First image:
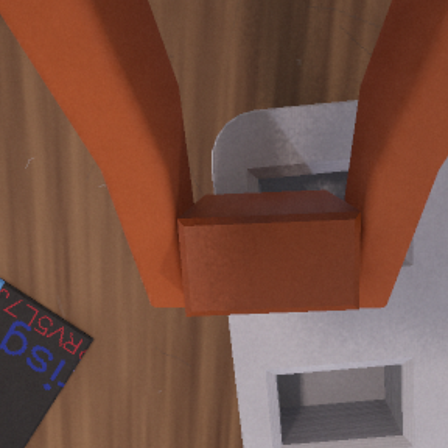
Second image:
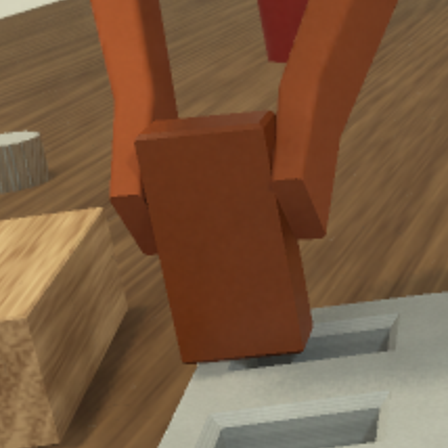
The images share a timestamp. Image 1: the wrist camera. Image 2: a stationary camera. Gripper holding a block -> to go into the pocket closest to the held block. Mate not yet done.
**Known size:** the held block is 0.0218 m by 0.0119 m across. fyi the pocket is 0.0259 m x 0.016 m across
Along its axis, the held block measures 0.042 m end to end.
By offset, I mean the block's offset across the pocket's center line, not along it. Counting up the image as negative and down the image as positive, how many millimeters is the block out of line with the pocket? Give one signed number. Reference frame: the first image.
+1 mm
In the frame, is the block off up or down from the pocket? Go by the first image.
down
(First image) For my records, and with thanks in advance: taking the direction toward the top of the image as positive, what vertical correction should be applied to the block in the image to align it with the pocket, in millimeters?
+1 mm
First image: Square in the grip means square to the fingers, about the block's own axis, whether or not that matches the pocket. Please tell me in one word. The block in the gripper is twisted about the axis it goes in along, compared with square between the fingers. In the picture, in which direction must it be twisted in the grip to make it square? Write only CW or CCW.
CW
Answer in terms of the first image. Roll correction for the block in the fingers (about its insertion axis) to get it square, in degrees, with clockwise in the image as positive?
2°
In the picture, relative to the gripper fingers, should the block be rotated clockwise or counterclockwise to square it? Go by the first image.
It should be rotated clockwise.
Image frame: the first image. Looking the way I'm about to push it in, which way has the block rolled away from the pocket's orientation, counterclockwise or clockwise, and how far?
Clockwise, 3°.
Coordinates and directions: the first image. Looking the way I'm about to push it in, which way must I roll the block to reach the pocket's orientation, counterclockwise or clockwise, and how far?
Counterclockwise, 3°.
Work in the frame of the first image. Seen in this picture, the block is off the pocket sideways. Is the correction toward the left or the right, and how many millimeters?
Toward the right, 12 mm
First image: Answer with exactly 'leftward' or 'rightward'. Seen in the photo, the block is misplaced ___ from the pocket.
leftward
